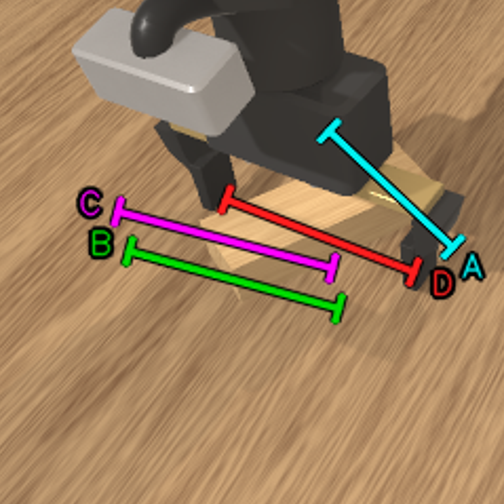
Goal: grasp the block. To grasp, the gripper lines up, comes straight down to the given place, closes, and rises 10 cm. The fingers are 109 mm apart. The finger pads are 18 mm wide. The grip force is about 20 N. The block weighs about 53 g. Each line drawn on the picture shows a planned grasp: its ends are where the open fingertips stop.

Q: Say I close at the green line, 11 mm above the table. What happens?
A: It slips out as the fingers close.
